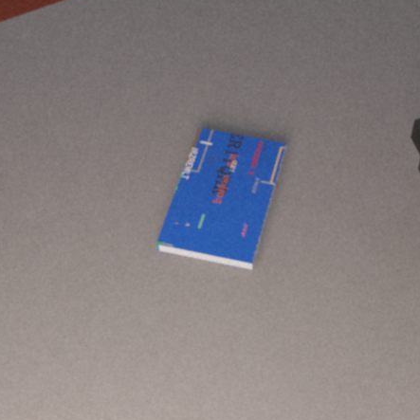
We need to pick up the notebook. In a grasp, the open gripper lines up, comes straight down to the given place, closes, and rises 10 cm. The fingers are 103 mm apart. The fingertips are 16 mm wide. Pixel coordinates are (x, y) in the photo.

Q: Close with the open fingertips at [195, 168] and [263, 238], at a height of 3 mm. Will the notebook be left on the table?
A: Yes.
